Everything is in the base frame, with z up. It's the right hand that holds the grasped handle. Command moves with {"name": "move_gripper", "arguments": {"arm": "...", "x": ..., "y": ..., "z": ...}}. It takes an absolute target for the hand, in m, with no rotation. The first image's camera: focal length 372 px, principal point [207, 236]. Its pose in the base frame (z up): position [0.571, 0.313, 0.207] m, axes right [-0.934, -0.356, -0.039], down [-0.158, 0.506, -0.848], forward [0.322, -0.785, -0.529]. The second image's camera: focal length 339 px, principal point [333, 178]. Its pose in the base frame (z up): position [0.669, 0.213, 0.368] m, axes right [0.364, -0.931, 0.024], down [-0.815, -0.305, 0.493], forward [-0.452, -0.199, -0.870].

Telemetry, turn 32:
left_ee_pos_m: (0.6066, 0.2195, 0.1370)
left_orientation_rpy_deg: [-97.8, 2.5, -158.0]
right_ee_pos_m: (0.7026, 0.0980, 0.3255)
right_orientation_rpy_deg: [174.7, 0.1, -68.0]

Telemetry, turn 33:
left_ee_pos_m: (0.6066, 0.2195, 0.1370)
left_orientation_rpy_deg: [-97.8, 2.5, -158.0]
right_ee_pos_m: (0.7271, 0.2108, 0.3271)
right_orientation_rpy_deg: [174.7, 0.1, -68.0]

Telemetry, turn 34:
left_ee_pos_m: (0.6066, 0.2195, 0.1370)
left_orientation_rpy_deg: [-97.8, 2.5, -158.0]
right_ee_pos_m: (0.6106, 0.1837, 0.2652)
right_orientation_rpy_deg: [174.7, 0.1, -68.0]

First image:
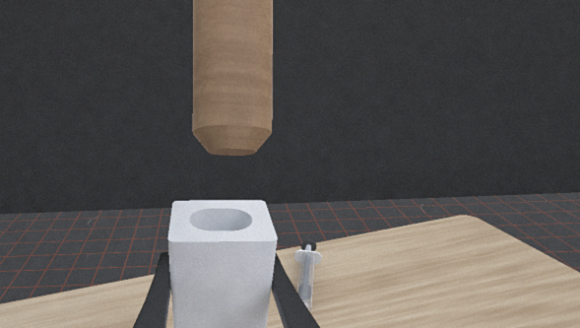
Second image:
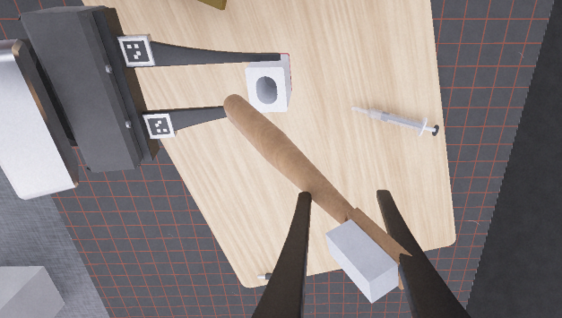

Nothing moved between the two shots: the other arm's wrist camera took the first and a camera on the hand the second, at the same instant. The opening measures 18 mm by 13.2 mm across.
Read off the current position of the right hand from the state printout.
(0.6106, 0.1837, 0.2652)

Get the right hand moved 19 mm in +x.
{"name": "move_gripper", "arguments": {"arm": "right", "x": 0.6296, "y": 0.1837, "z": 0.2652}}

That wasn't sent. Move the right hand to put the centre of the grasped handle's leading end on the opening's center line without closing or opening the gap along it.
{"name": "move_gripper", "arguments": {"arm": "right", "x": 0.6174, "y": 0.1698, "z": 0.2652}}
